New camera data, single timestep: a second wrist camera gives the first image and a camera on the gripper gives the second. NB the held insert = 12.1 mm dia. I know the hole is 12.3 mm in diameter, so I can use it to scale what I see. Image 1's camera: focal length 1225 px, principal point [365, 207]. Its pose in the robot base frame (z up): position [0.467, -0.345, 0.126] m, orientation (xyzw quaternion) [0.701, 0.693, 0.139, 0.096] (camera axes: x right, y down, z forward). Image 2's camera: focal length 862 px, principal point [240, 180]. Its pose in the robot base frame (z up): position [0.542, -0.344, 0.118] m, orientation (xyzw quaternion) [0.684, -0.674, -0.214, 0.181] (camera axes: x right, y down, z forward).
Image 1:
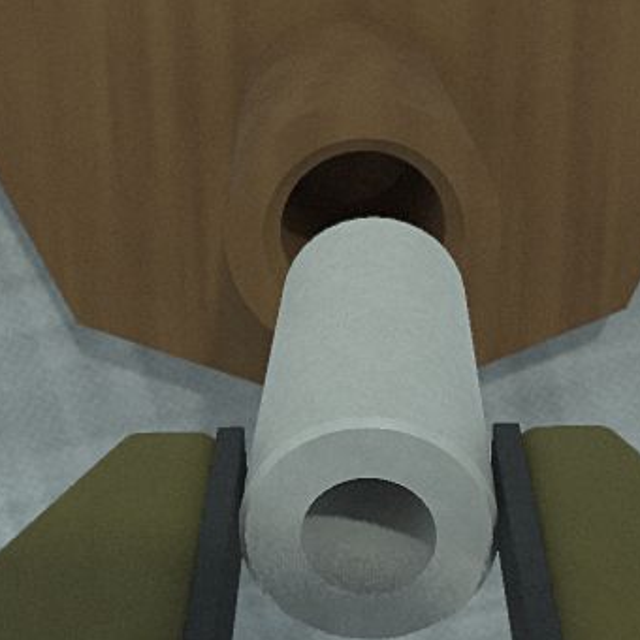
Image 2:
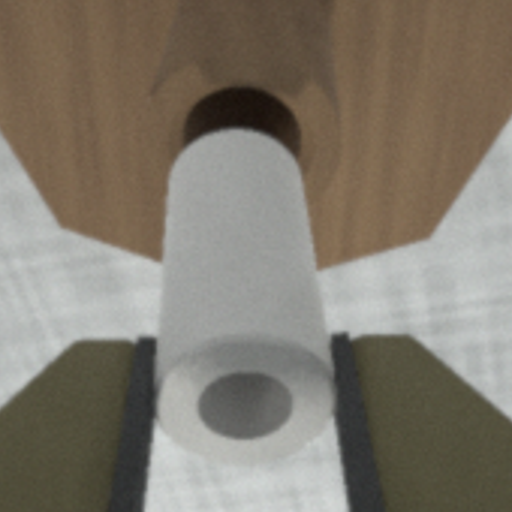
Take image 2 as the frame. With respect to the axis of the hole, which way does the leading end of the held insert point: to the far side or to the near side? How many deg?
Far side, 1 degree

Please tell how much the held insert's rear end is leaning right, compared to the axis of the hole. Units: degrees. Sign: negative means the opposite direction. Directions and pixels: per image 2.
4

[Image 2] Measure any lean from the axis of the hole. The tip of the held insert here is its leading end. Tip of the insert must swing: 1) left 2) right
2

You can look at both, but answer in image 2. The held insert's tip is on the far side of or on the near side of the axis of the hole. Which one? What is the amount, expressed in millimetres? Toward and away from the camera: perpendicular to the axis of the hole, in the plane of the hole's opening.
Near side, 1.2 mm

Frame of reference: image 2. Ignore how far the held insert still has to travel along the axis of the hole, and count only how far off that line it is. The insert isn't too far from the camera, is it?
No, it isn't.

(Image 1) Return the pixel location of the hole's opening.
[364, 235]

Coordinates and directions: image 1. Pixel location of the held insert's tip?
[373, 303]

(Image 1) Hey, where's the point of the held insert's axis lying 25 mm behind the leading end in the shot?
[369, 519]

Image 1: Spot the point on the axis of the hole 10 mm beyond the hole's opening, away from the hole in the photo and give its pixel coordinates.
[373, 289]

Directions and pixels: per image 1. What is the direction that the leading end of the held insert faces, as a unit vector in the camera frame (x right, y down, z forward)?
[0.02, -0.33, 0.94]

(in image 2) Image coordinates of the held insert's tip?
[235, 188]

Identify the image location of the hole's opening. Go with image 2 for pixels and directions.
[240, 146]

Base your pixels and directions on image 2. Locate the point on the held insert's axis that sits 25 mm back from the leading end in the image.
[244, 391]

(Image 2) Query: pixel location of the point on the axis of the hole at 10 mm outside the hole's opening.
[235, 201]

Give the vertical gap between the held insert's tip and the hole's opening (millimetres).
9.6 mm

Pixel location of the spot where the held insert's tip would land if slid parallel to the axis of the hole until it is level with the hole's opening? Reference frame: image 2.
[240, 136]

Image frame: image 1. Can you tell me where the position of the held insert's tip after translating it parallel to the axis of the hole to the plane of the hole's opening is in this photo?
[364, 250]
